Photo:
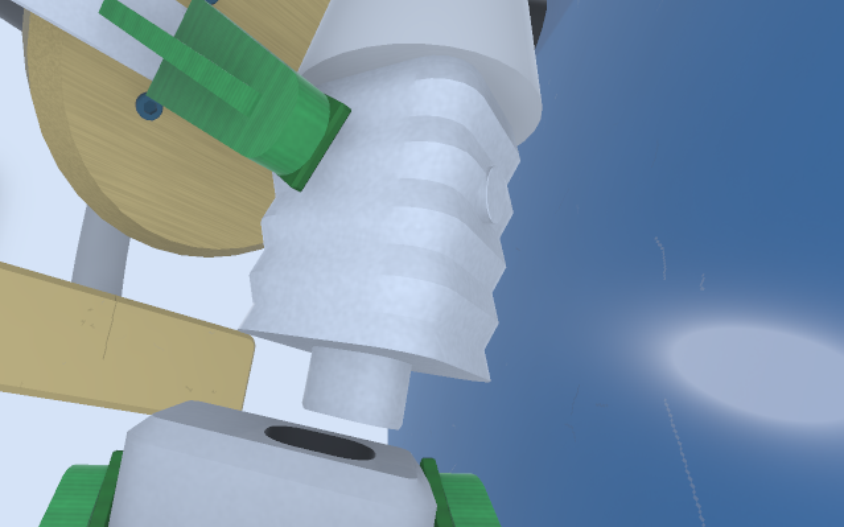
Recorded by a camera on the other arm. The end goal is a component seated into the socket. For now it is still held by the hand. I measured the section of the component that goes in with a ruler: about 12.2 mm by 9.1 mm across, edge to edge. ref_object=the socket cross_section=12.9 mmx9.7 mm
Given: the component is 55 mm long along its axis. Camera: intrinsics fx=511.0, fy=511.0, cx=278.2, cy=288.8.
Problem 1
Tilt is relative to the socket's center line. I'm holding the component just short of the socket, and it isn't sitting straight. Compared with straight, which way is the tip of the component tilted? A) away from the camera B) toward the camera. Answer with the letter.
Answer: B

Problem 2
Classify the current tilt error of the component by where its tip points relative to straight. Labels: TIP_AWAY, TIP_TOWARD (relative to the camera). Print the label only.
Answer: TIP_TOWARD

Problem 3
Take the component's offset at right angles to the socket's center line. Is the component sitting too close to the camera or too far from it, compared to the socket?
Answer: Too far

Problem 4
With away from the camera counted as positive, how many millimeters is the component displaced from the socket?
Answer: 4 mm

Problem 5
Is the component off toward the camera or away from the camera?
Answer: away from the camera

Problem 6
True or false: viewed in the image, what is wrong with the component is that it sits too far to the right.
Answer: True
